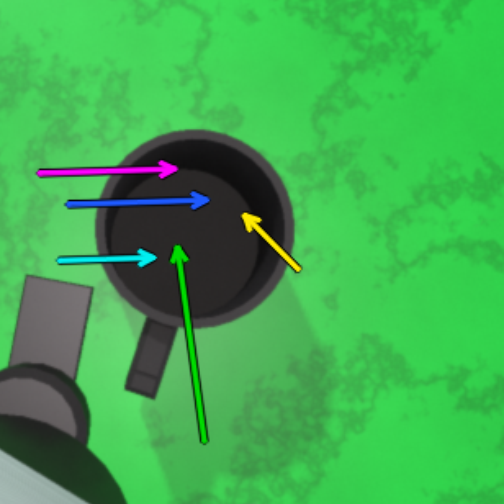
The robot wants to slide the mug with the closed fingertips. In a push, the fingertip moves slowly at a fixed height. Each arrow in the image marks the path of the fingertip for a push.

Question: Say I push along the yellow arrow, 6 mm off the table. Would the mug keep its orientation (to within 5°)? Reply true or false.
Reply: false
